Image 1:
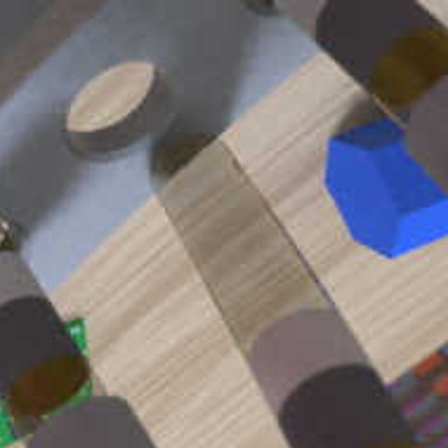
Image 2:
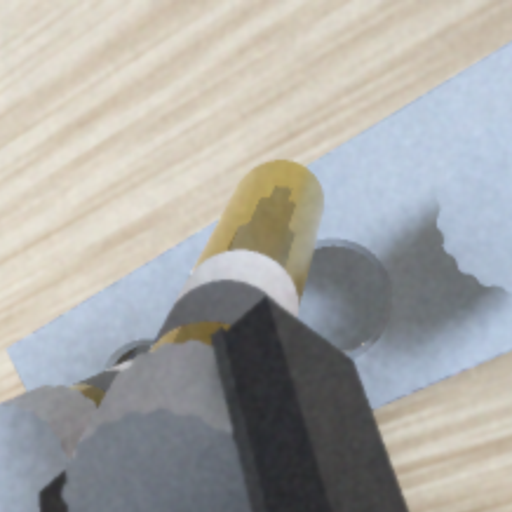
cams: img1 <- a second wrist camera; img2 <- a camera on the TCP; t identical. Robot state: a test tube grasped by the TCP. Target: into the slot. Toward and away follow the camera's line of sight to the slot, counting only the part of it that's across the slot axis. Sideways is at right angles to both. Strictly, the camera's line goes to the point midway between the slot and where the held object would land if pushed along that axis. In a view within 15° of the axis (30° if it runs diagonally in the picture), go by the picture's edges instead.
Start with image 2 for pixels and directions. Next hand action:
Tilt the test tube's rear end 10° to the left and 12° toward the top of the picture, pivoting on its tip. Shift the test tube 8 mm to the right and 14 mm toward the bottom of the picture. Then slide it straight in.
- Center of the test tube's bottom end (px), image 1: (189, 166)
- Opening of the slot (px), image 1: (124, 113)
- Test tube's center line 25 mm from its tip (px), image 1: (247, 259)
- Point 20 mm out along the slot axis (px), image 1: (194, 197)
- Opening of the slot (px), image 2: (326, 303)
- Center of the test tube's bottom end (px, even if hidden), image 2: (277, 205)
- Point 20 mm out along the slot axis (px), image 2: (292, 321)
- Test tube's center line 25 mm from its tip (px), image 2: (256, 259)
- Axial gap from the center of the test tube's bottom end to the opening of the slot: 3 mm
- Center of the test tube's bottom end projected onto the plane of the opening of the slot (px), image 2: (282, 204)
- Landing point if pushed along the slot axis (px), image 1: (180, 155)
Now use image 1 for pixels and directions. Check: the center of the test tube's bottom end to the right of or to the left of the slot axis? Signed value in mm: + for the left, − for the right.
-2
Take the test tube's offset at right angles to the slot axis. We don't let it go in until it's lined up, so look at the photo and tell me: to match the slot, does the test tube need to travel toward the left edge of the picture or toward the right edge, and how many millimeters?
Toward the left edge, 2 mm
